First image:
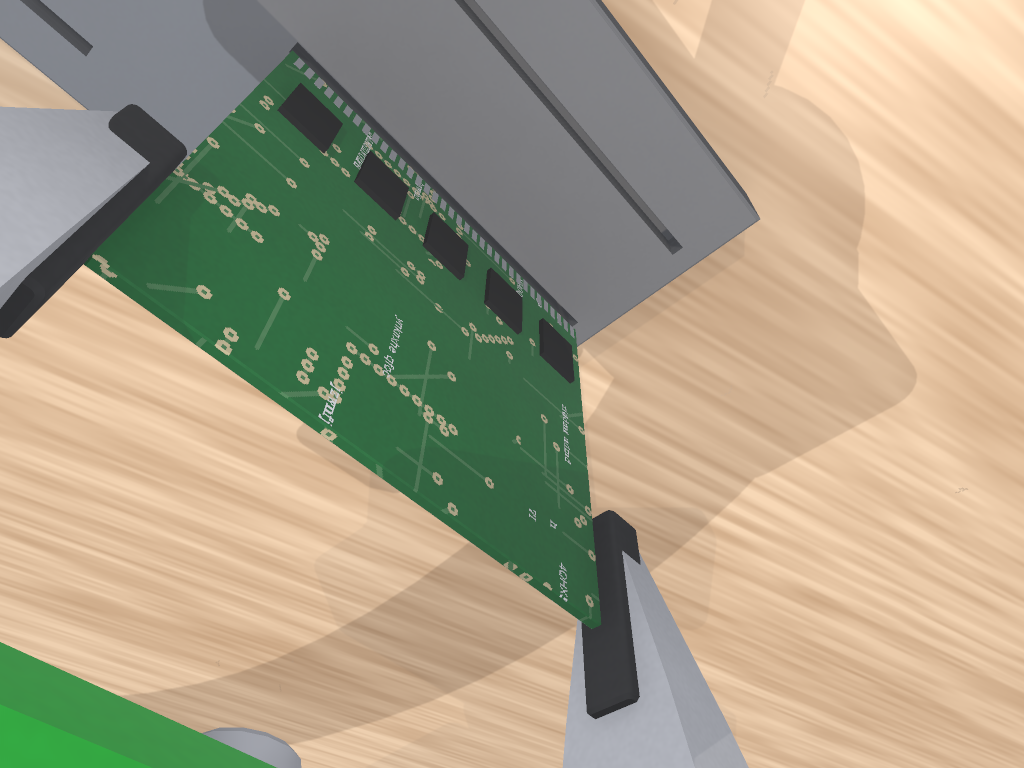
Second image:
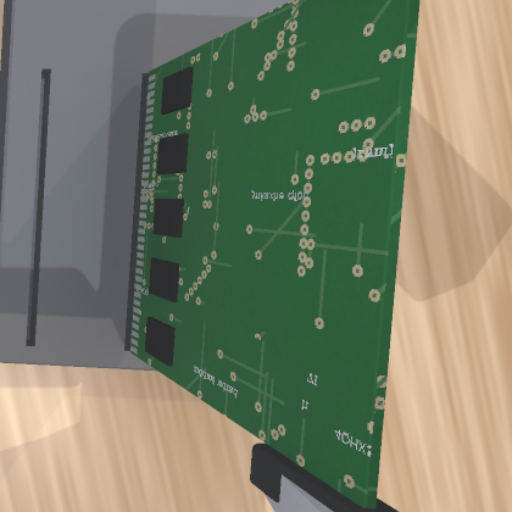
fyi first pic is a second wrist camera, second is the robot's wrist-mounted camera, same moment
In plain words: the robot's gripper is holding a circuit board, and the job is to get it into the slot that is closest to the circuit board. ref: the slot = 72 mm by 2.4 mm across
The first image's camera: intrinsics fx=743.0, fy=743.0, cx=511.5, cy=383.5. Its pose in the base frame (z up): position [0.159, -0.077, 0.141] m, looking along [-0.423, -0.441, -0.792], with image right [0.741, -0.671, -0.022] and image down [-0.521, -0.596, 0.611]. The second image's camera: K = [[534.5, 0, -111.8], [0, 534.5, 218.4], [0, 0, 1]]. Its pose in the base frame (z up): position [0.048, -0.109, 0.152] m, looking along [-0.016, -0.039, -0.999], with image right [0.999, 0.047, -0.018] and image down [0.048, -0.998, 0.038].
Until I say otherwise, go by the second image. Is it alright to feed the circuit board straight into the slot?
Yes. It's lined up and straight, so push it straight in.
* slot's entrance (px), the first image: (449, 202)
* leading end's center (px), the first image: (447, 208)
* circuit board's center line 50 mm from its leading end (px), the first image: (413, 374)
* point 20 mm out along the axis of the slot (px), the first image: (438, 253)
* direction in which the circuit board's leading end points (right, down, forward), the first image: [0.02, -0.61, 0.79]
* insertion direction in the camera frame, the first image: [0.02, -0.61, 0.79]
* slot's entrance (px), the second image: (137, 213)
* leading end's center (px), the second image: (142, 213)
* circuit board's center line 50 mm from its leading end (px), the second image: (285, 223)
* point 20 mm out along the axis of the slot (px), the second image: (178, 216)
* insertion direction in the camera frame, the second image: [0.02, -0.04, 1.00]
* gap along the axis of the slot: 3 mm
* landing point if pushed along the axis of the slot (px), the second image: (137, 213)
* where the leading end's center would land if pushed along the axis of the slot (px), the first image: (449, 202)

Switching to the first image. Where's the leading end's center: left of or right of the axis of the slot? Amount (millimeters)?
0 mm
